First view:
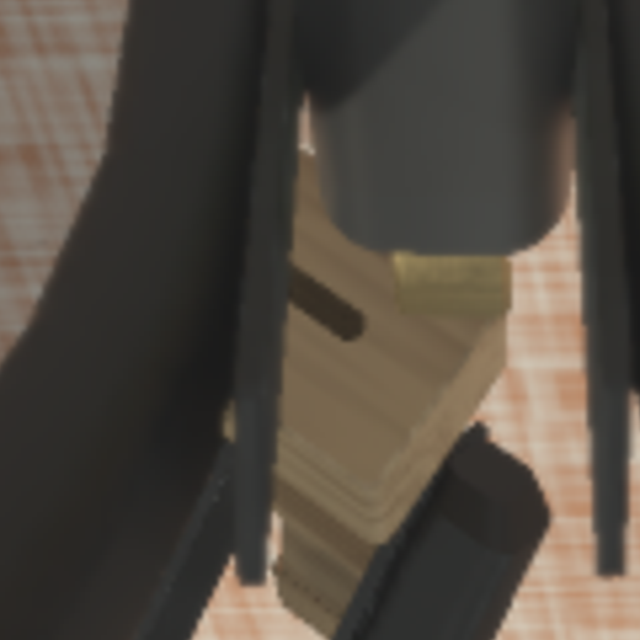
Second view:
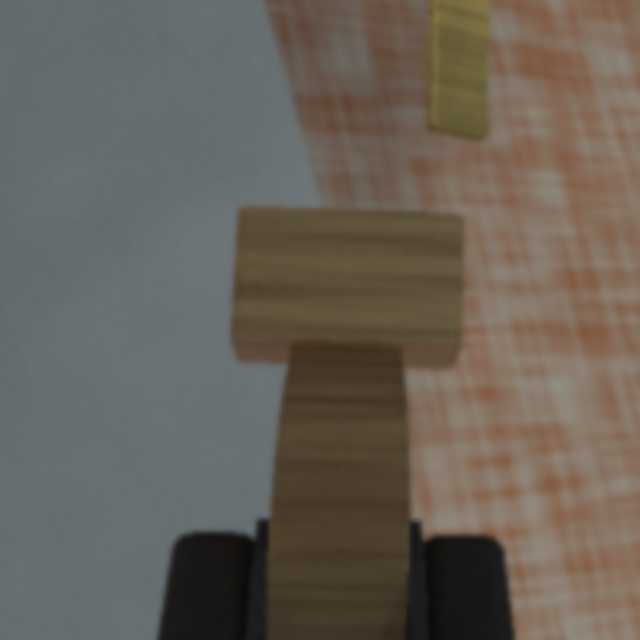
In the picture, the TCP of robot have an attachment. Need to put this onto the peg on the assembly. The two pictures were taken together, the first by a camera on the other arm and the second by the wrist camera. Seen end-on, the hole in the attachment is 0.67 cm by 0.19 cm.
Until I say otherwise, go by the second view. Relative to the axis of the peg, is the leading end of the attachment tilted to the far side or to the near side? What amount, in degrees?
0.0°

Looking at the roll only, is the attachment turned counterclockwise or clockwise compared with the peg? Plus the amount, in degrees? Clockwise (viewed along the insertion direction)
32.5° counterclockwise

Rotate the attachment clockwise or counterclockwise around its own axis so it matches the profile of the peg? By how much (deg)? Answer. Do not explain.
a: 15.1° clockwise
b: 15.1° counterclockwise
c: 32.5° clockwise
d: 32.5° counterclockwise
c

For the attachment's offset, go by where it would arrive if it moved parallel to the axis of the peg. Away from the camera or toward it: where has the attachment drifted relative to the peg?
Toward it

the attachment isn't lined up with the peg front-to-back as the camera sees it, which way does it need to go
back, away from the camera
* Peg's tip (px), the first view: (453, 306)
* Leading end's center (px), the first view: (315, 299)
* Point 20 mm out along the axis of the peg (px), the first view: (461, 424)
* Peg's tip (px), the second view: (456, 136)
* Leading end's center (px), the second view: (351, 227)
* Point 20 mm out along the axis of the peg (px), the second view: (451, 373)
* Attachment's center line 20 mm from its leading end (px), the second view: (341, 476)
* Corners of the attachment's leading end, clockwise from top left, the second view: (236, 204), (466, 212), (455, 247), (244, 240)
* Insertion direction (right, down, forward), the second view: [0.03, -0.94, 0.33]
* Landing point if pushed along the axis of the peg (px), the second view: (355, 126)
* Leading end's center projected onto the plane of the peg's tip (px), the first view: (306, 244)
